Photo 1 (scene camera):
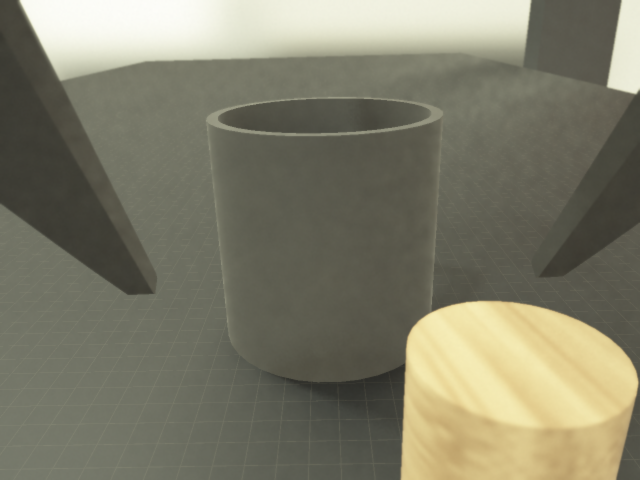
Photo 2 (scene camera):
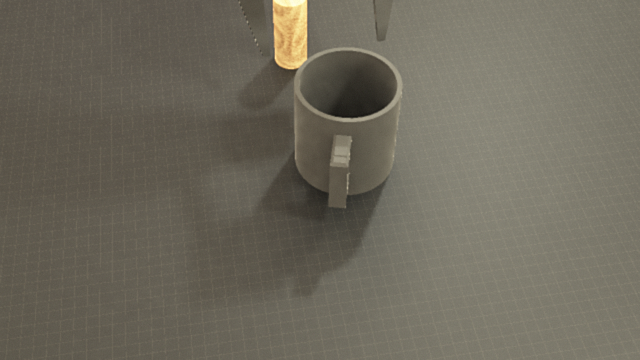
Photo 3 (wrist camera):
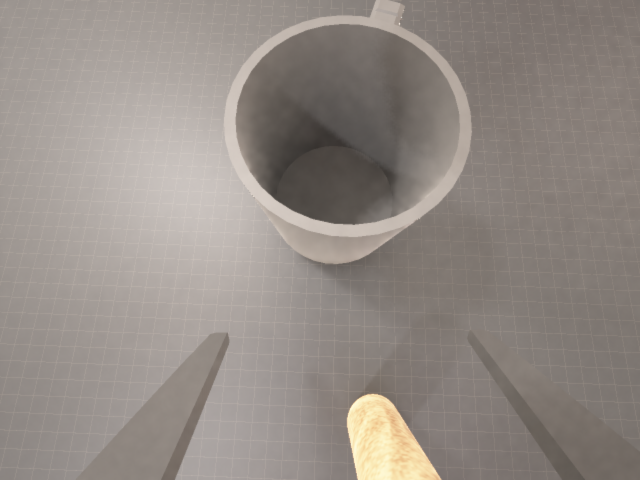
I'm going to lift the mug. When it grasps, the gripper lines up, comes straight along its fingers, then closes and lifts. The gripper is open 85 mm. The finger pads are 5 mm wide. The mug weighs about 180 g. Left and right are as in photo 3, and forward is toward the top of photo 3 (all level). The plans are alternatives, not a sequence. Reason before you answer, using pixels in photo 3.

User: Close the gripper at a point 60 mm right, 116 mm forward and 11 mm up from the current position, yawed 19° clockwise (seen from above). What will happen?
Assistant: Open fingertips: (393, 5) and (606, 61)
Their height above the table: 63 mm
Way in: a finger hits the mug at (392, 6).
Answer: A finger hits the mug on the way in.

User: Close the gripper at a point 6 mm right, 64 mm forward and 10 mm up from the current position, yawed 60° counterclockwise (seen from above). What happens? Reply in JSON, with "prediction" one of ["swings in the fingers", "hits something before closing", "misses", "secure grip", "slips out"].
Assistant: Open fingertips: (305, 257) and (413, 68)
Their height above the table: 61 mm
Way in: clear.
The fingers overlap it by 21 mm from their tips.
Width at the pads: 73 mm
Once gripped, the pads press on it about 10° from head-on.
Weight: about 180 g
Center of mass: (341, 167)
The pads can hold that.
Answer: {"prediction": "secure grip"}

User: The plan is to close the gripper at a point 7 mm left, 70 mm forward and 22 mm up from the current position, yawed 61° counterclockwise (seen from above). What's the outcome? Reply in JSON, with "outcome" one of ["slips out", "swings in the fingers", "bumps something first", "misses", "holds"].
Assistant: Open fingertips: (262, 231) and (387, 23)
Their height above the table: 73 mm
Way in: clear.
The fingers overlap it by 6 mm from their tips.
Width at the pads: 73 mm
Once gripped, the pads press on it head-on.
Weight: about 180 g
Center of mass: (341, 167)
The pads can hold that.
Answer: {"outcome": "holds"}
